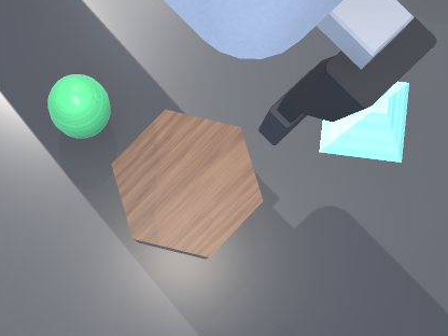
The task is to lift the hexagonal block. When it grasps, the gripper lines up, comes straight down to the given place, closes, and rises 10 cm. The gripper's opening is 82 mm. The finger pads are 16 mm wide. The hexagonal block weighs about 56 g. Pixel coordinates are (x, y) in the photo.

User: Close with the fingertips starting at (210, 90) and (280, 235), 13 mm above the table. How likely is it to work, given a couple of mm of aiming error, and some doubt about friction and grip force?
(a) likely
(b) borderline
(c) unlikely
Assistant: b
